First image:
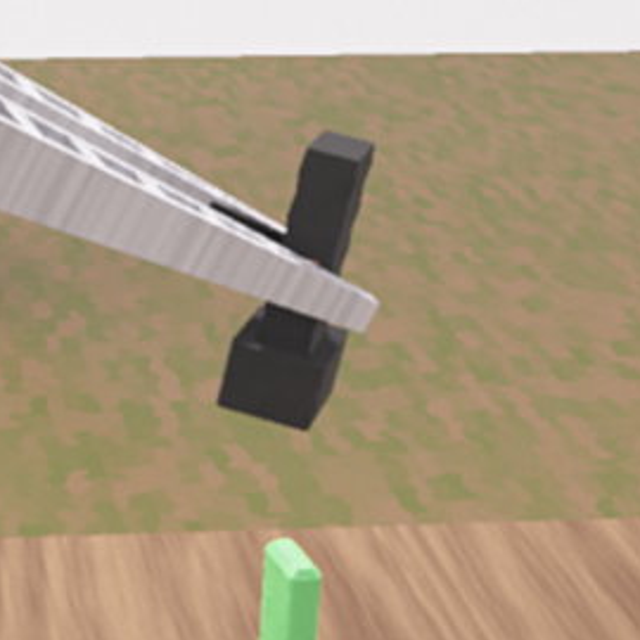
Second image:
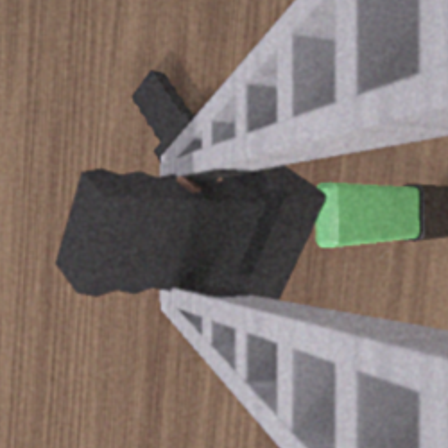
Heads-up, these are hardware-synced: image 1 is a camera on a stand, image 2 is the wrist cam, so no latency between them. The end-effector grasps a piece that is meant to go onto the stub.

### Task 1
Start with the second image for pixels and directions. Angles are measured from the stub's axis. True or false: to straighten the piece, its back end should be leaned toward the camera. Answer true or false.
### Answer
true

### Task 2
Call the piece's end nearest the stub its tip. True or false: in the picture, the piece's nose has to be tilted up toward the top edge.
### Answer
True

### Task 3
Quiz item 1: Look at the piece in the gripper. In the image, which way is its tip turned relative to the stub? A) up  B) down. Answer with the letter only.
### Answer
B

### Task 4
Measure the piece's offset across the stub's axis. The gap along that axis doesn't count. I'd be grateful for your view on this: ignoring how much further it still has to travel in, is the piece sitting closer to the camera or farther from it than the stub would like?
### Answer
closer

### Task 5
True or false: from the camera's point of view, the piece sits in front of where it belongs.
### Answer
True

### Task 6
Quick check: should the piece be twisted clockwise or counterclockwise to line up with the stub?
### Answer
counterclockwise

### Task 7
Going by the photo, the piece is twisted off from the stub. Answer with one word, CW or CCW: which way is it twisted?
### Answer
CW

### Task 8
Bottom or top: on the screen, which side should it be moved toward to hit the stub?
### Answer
top

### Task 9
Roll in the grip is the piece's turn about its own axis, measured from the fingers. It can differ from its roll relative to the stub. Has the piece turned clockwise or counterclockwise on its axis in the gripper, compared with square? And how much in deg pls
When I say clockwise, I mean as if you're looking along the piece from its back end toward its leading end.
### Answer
Clockwise, 31°
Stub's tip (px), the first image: (293, 554)
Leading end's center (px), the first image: (275, 398)
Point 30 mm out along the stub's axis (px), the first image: (303, 402)
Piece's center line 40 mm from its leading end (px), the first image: (331, 184)
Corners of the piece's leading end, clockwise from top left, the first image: (245, 365), (333, 391), (307, 433), (214, 405)
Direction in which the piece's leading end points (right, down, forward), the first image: [-0.20, 0.88, 0.43]
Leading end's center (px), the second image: (274, 232)
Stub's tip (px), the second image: (323, 215)
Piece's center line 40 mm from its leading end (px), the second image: (114, 232)
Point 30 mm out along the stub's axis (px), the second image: (257, 216)
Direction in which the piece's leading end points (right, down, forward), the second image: [0.78, 0.00, 0.62]
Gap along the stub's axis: 29.8 mm
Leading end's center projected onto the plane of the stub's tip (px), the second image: (339, 228)
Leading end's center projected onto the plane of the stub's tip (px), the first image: (266, 548)
